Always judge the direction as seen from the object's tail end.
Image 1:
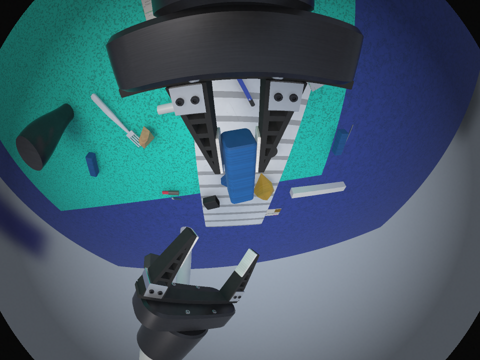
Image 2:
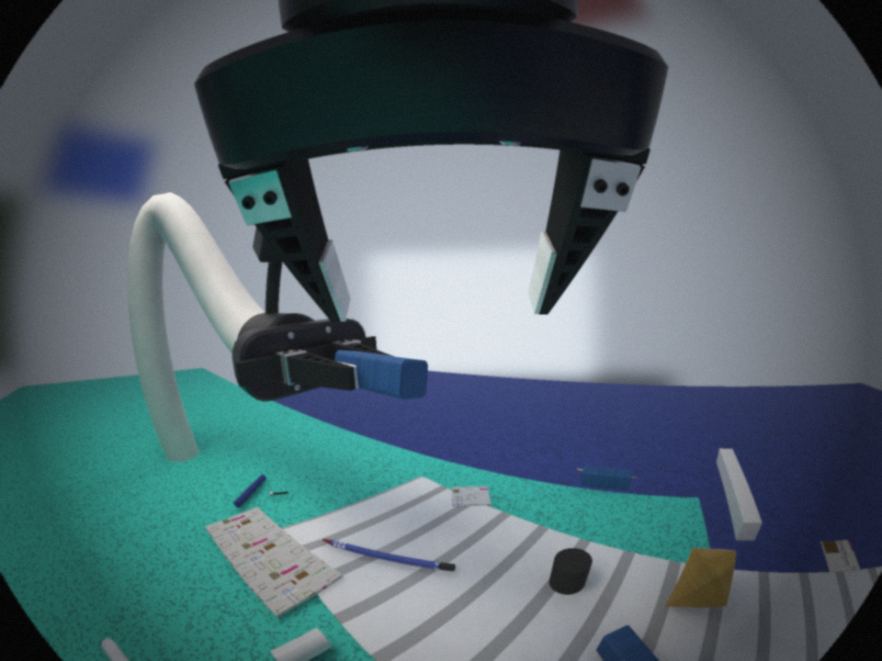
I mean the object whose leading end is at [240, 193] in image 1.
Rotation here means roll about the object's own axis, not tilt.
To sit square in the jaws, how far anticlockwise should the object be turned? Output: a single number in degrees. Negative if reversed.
-13
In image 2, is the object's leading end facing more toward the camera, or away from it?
toward
